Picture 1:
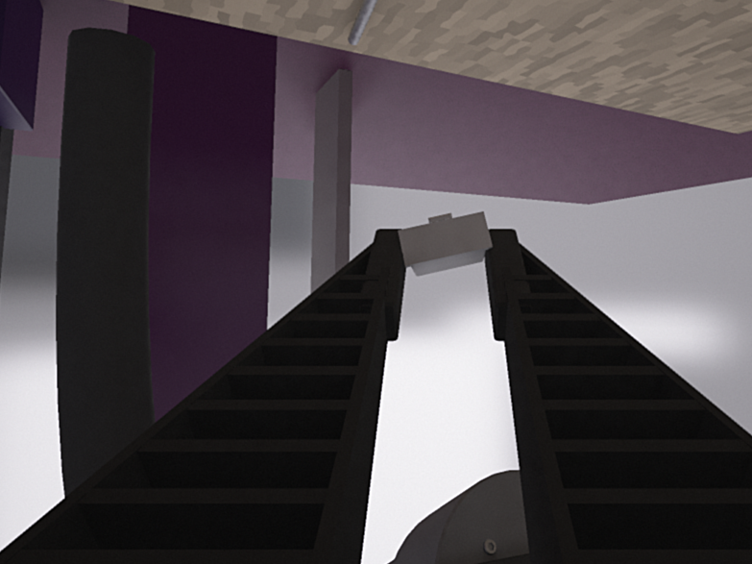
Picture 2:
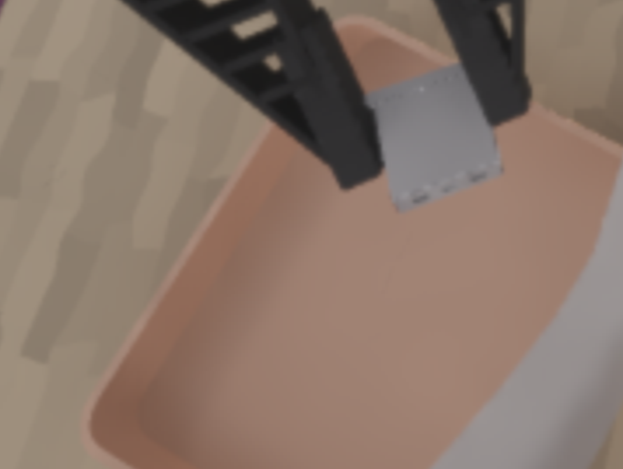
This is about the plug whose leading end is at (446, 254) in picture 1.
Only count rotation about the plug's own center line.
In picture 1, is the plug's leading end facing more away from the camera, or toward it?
away
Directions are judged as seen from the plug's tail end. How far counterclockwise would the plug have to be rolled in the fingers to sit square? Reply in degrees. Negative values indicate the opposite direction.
-13
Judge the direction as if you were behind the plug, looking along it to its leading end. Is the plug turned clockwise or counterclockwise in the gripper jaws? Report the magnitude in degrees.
counterclockwise, 13°
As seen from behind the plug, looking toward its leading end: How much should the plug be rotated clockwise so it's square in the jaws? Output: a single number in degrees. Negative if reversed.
+13
